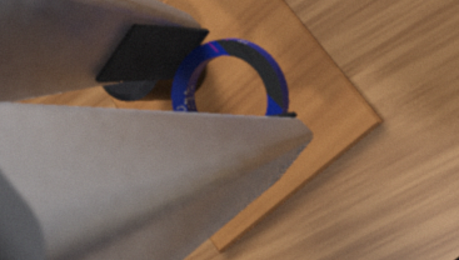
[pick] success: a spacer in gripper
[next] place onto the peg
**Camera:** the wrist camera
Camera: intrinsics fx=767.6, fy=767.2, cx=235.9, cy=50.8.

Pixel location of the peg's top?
[124, 65]
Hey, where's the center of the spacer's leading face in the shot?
[233, 97]
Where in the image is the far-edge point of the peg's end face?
[98, 64]
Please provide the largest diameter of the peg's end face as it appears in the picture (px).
59
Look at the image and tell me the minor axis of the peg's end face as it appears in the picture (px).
51
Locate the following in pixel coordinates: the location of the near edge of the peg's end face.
[150, 65]
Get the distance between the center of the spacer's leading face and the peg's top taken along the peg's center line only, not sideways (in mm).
9
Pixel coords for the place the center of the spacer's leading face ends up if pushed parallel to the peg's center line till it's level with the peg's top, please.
[250, 96]
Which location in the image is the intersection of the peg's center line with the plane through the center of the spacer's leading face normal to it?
[101, 63]
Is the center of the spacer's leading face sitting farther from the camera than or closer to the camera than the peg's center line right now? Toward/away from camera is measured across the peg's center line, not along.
closer
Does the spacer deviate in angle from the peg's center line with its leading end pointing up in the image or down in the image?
up
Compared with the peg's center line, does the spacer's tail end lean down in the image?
yes
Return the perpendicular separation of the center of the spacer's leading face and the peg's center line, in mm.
31
